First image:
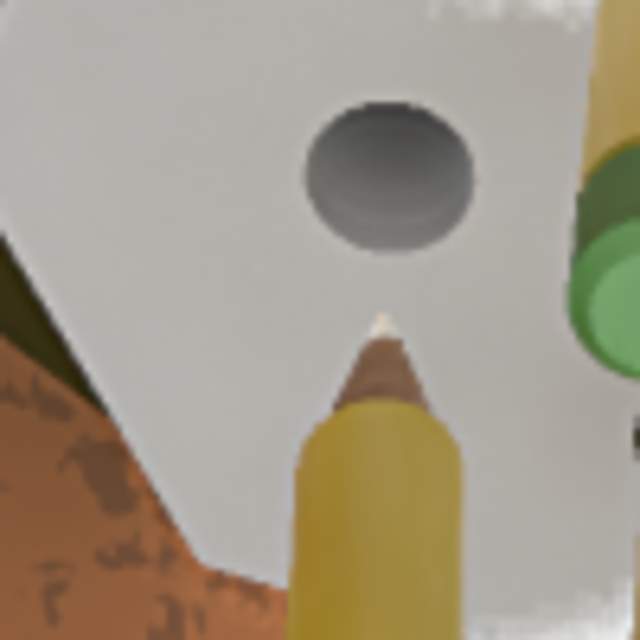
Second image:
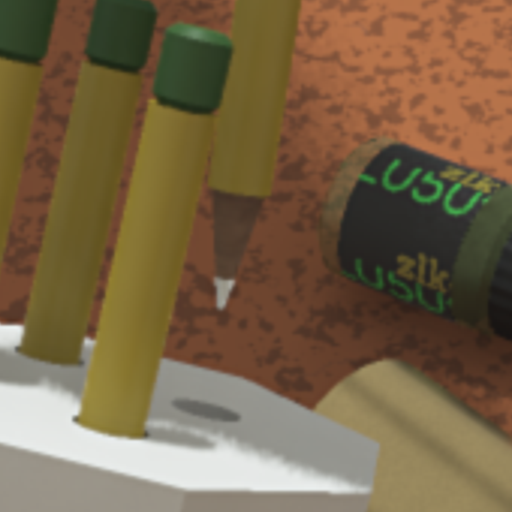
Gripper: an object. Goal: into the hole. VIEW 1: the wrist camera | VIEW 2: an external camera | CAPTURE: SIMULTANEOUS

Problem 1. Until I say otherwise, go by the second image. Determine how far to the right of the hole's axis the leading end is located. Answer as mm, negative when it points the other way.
-1.2
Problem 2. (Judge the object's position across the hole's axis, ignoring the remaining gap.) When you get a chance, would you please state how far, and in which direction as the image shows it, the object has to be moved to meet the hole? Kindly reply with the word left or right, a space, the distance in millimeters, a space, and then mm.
right 1.2 mm
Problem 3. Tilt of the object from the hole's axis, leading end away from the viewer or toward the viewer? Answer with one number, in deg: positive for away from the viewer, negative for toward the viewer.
1
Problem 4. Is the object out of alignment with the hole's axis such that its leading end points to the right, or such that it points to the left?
Right
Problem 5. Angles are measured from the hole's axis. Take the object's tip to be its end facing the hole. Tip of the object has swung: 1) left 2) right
2
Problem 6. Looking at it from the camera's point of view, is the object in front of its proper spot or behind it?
behind
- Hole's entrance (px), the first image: x=390, y=177
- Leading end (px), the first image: x=384, y=320
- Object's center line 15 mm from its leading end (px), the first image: x=379, y=480
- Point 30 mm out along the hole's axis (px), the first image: x=329, y=482
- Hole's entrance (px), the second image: x=206, y=410
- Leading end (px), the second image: x=220, y=307
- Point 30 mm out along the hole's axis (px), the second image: x=263, y=167
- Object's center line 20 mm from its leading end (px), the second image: x=246, y=142
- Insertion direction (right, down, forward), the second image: [-0.24, 0.95, 0.20]
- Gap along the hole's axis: 12.4 mm
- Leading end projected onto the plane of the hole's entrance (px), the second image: x=197, y=406
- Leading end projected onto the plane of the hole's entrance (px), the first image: x=406, y=203
